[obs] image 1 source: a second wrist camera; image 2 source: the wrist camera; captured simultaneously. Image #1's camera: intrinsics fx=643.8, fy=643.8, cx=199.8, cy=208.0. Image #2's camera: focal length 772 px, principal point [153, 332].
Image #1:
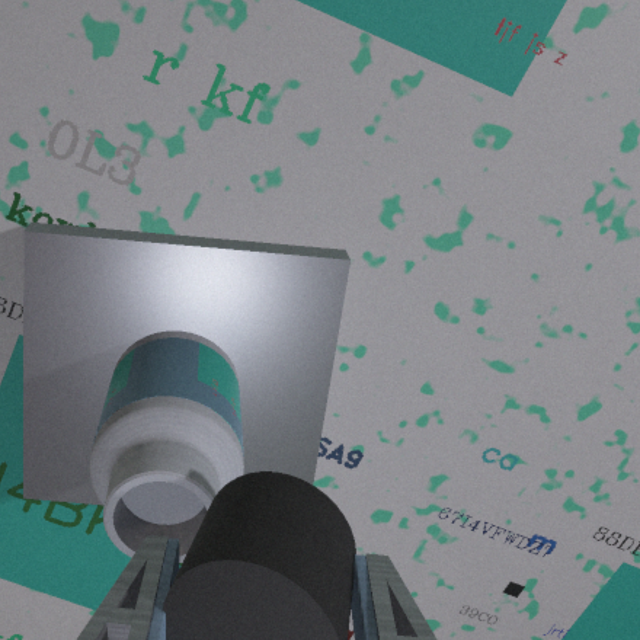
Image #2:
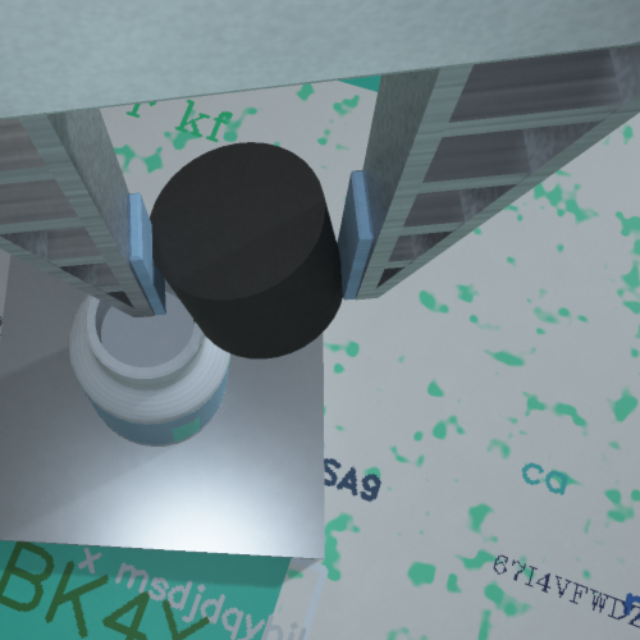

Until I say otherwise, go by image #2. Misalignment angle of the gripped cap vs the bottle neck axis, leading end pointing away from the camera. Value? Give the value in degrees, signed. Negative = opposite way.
-7
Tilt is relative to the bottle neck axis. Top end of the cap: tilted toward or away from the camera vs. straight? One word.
away
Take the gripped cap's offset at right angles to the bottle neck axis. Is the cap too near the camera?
No
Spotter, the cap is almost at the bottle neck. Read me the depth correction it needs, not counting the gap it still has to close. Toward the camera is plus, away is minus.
+4.3 mm
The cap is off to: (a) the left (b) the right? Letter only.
b
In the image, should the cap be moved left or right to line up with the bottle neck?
Left
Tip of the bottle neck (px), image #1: [161, 521]
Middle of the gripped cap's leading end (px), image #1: [278, 540]
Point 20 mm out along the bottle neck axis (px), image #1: [151, 606]
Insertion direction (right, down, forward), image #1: [0.02, -0.30, 0.95]
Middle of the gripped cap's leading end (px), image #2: [266, 287]
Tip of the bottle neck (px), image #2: [144, 319]
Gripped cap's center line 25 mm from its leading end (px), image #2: [233, 219]
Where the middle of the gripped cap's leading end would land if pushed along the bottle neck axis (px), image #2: [262, 300]
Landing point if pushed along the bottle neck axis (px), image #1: [275, 512]
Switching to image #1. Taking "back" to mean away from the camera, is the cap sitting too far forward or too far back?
too far forward
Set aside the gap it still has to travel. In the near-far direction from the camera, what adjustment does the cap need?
Move it farther from the camera.
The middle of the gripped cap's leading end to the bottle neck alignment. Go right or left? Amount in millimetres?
Left, 23.8 mm
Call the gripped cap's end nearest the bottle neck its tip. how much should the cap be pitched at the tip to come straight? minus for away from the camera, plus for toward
+8°
